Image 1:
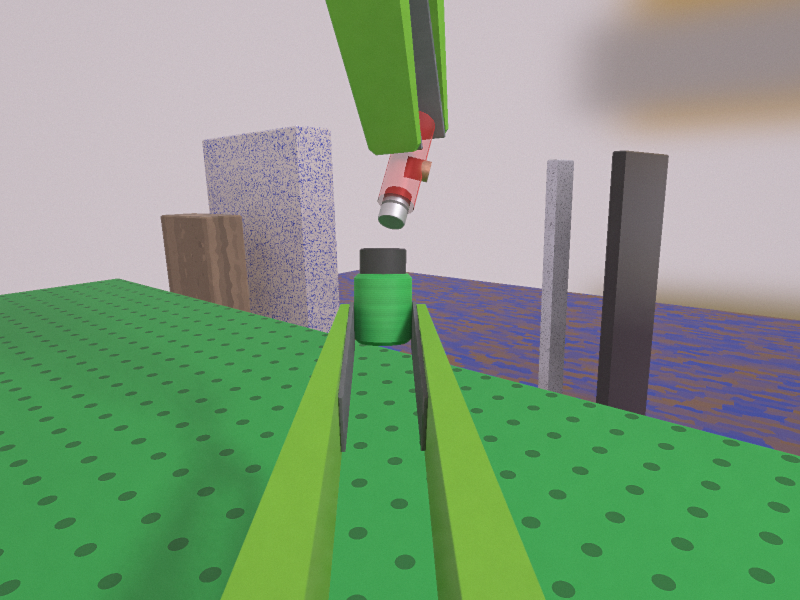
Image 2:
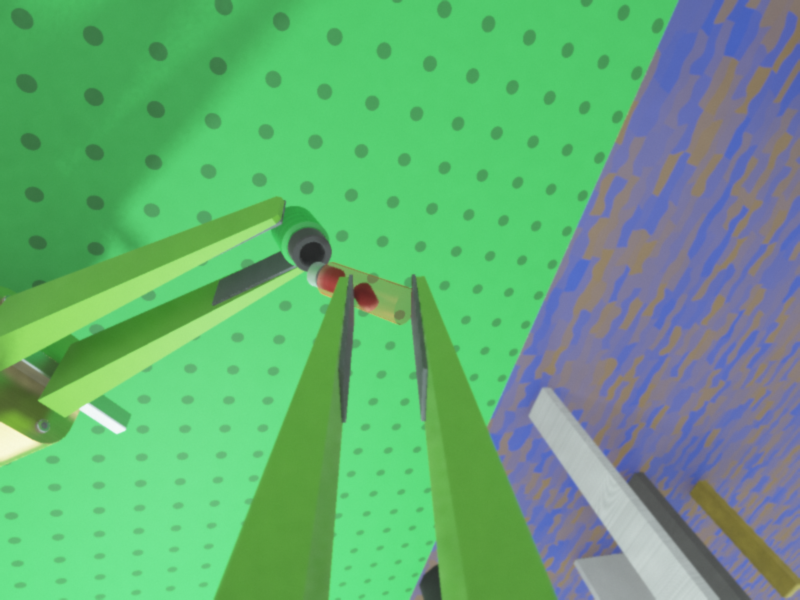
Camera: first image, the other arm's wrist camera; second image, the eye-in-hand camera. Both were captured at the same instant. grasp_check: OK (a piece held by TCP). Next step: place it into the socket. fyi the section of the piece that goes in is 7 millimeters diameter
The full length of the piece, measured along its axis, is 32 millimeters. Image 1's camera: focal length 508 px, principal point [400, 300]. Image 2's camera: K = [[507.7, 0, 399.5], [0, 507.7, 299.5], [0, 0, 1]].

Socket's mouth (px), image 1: [382, 248]
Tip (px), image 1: [391, 222]
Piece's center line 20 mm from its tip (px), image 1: [408, 157]
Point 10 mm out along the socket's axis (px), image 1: [382, 208]
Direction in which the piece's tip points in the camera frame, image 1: [-0.22, 0.90, -0.37]
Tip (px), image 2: [315, 273]
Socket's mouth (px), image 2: [312, 254]
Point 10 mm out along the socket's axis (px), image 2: [322, 268]
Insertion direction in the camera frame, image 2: [-0.41, -0.45, 0.79]
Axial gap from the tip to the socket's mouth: 6.4 mm
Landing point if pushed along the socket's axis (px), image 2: [309, 264]
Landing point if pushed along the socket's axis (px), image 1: [391, 248]
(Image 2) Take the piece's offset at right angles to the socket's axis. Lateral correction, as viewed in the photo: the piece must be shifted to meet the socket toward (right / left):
Right
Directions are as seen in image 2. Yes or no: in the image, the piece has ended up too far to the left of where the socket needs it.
Yes
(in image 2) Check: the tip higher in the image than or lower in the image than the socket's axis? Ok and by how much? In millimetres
Lower, 3.0 mm
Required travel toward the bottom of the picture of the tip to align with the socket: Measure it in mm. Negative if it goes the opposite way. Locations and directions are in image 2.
-3.0
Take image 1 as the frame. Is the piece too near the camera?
Yes
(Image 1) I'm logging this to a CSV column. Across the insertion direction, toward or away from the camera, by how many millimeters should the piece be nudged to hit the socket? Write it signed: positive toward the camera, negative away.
-2.6
